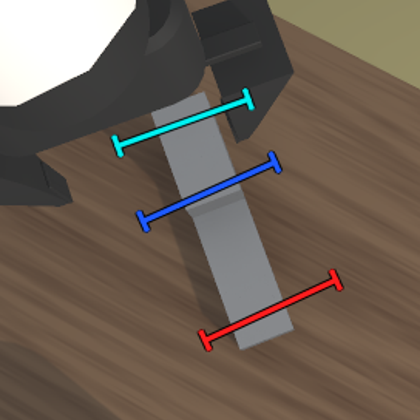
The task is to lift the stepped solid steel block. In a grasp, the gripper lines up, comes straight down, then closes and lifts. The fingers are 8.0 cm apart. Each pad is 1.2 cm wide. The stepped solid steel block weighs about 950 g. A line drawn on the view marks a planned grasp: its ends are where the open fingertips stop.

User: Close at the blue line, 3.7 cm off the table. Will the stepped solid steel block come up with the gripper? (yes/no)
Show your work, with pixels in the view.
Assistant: Open fingertips: [143, 221] and [274, 162]
Way in: clear.
The fingers overlap it by 0.6 cm from their tips.
Width at the pads: 3.2 cm
Once gripped, the pads press on it head-on.
Weight: about 950 g
Center of mass: [214, 195], 0.2 cm horizontally from the middle of where it's gripped
The pads can hold that.
Answer: yes
